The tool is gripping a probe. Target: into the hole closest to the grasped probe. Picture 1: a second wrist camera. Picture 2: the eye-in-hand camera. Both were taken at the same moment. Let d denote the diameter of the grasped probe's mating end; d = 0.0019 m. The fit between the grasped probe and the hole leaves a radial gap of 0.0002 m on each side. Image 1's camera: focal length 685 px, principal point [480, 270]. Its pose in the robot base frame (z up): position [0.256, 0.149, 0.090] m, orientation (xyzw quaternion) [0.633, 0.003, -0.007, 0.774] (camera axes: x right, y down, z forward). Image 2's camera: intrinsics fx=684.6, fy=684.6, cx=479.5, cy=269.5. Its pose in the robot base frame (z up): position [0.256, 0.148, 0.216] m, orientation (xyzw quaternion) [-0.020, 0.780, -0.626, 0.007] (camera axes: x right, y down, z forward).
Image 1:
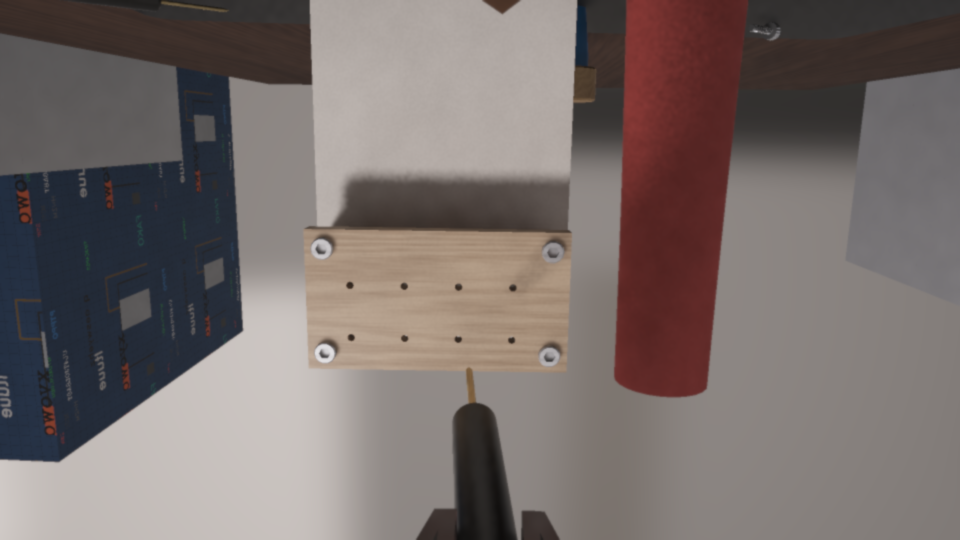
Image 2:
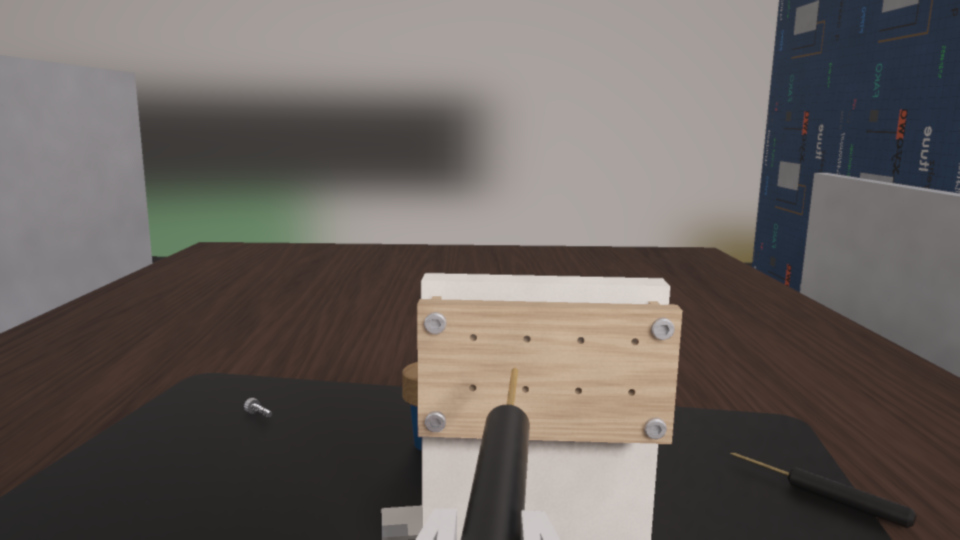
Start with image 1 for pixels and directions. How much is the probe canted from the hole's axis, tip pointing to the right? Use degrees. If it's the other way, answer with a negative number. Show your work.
Tip at [468, 367]
50 mm back along its center line: [477, 455]
If it were straight, that would be at [462, 454]
The difference has a component of 14.9 px to the right
At about 5.15 px/mm, that's 14.9 / 5.15 = 2.9 mm
Its back end leans asin(2.9 / 50) = 3° that way, so its tip points to the left
Final answer: -3

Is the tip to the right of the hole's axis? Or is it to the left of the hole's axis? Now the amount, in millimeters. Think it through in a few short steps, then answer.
Tip at [468, 367], hole at [458, 339]
Gap along the axis ≈ 24.6 mm
Pushed straight in, it lands at [470, 339]
Its miss has a component of 12.5 px to the right
Scale that way ≈ 3.32 px/mm
Offset = 12.5 / 3.32 = 3.8 mm
Final answer: 3.8 mm right
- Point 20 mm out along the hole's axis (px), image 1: [455, 361]
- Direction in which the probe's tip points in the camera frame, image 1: [-0.05, -0.20, 0.98]
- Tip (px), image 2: [515, 367]
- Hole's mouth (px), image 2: [526, 339]
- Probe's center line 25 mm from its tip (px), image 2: [510, 405]
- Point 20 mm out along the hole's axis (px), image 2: [528, 362]
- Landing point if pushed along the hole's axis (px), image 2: [514, 338]

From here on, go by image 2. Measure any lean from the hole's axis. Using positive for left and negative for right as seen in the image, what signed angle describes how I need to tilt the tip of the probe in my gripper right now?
3°

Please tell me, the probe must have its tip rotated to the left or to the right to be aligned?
To the left.
